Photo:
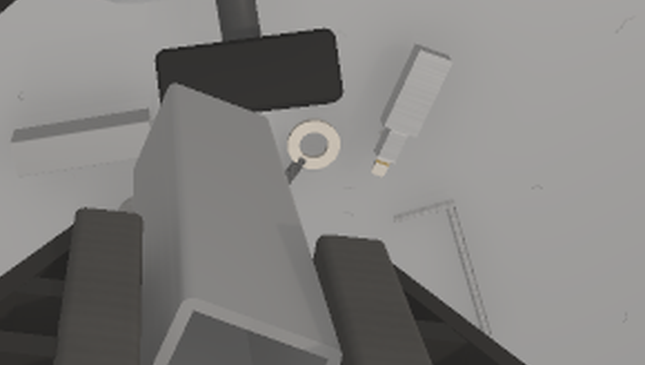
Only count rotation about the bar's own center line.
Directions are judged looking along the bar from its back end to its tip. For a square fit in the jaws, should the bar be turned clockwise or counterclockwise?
Counterclockwise
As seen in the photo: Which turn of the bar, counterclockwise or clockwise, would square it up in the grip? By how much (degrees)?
Counterclockwise, 15°
